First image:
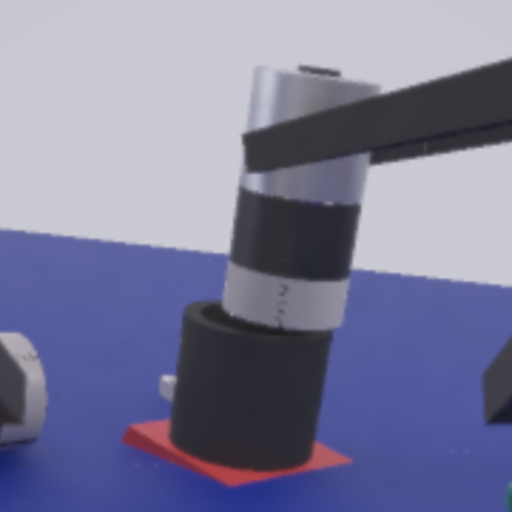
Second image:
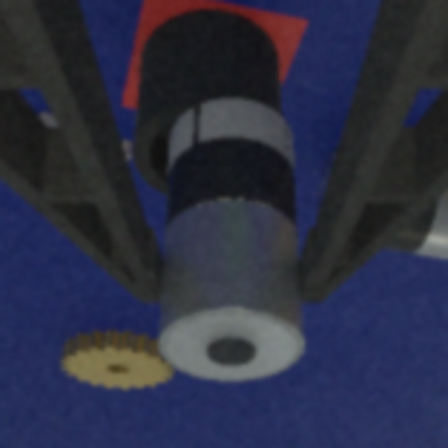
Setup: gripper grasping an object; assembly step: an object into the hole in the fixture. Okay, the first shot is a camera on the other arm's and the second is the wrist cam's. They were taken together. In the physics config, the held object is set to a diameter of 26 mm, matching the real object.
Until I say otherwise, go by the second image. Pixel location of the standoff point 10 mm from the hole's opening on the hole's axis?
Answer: (207, 192)
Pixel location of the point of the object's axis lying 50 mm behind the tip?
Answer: (231, 349)
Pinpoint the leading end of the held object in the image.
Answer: (231, 142)
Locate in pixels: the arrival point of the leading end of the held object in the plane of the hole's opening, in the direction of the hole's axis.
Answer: (231, 129)
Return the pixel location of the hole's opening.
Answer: (208, 157)
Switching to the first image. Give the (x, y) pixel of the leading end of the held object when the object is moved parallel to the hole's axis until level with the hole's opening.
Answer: (279, 332)
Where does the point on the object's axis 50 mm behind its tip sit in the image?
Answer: (318, 74)
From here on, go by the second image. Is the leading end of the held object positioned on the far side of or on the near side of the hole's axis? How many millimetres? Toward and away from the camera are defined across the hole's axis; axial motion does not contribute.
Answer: Near side, 9.2 mm
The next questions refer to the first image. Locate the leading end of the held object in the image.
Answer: (282, 314)
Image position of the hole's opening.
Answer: (258, 319)
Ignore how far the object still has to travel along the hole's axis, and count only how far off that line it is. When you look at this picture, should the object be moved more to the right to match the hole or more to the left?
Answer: left
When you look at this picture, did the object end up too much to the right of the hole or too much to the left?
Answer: right
